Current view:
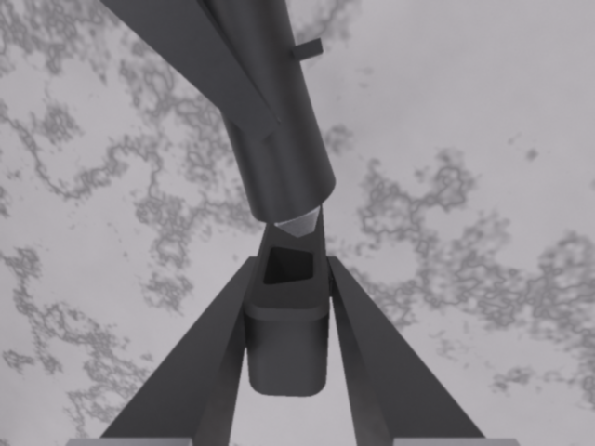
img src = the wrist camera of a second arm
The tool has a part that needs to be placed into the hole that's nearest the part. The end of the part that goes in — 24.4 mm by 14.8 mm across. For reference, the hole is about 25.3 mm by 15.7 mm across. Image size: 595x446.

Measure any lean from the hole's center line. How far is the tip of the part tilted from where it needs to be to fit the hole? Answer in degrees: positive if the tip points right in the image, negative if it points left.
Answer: +16°
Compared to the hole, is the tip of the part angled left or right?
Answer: Right.
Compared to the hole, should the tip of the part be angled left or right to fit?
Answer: Left.
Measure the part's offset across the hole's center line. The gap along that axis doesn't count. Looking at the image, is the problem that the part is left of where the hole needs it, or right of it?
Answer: It's right of it.
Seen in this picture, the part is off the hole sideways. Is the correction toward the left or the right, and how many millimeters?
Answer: Toward the left, 5.3 mm
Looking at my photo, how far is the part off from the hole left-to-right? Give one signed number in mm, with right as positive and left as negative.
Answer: +5.3 mm
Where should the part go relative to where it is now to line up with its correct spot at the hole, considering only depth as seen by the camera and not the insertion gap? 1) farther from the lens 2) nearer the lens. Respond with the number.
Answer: 2
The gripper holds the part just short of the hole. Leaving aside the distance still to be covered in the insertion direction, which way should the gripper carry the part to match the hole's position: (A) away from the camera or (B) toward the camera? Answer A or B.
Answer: B
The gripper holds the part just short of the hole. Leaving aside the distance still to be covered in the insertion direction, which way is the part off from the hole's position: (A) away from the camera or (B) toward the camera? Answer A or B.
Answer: A
